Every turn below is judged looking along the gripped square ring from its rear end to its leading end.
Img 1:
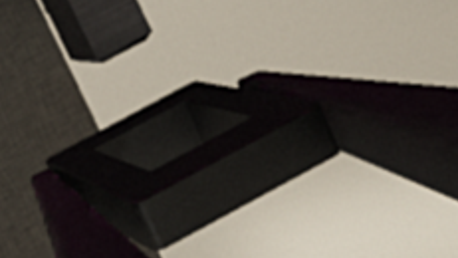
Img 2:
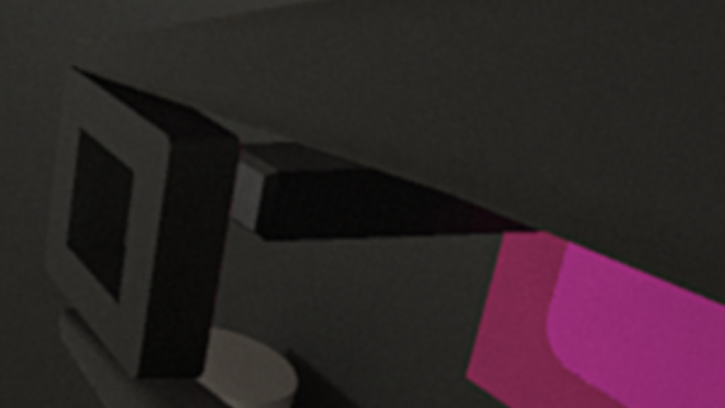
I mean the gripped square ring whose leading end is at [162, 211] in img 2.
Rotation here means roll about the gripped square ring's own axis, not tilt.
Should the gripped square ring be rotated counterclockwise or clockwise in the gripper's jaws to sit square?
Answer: Counterclockwise
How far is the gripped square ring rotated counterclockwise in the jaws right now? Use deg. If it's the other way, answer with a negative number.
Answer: -8
